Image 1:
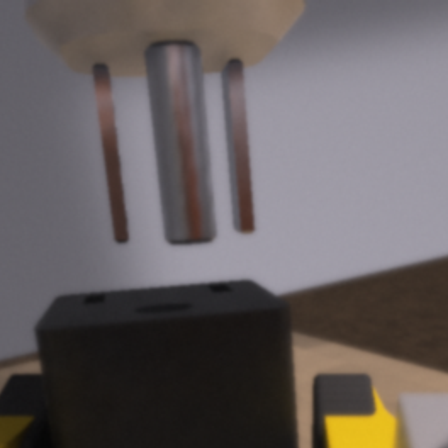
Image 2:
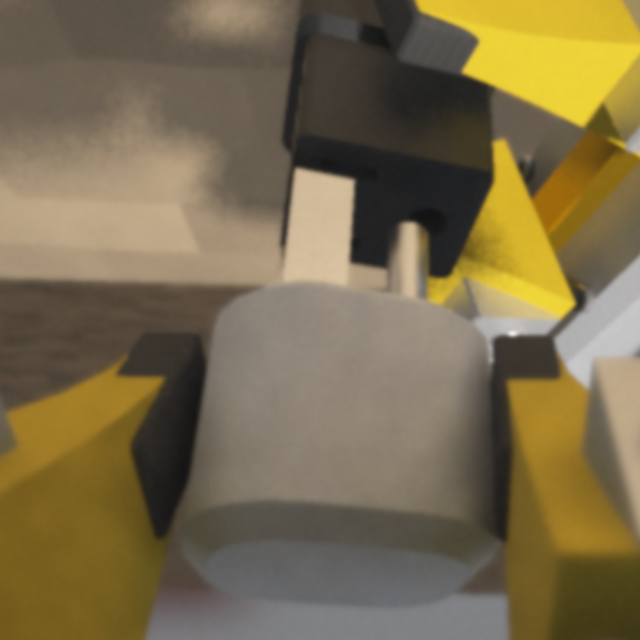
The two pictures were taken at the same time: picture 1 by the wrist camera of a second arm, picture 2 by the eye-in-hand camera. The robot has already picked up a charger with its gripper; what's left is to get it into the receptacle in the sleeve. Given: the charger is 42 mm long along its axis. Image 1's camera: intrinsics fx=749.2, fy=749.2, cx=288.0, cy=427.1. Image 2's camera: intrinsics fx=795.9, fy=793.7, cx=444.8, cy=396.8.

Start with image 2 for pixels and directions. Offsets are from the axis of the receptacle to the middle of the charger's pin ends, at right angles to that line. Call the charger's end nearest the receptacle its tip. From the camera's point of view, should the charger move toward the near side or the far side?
Toward the far side.
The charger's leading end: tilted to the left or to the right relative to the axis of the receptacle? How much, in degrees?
0°
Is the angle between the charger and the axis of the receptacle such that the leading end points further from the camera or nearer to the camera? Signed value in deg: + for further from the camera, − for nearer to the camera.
0
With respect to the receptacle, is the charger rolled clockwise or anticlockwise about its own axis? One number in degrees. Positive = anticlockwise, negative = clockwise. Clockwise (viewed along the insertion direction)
-1
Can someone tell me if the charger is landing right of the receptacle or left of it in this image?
It's landing left of it.
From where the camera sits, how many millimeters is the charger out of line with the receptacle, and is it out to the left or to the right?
3 mm, to the left
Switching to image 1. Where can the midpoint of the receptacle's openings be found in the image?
(160, 299)
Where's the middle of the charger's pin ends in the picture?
(187, 240)
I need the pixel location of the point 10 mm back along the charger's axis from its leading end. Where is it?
(176, 131)
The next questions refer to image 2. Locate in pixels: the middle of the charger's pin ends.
(359, 223)
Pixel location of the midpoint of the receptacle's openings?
(382, 214)
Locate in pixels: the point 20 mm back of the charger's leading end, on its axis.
(350, 368)
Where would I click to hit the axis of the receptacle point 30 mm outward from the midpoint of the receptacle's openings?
(373, 427)
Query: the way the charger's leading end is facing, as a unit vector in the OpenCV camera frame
[-0.01, -0.87, 0.49]
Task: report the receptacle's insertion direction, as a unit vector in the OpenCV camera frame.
[-0.01, -0.87, 0.49]
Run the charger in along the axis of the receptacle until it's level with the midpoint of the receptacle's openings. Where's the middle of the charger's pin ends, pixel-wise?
(361, 191)
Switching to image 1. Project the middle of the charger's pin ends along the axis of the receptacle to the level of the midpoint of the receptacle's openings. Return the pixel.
(192, 292)
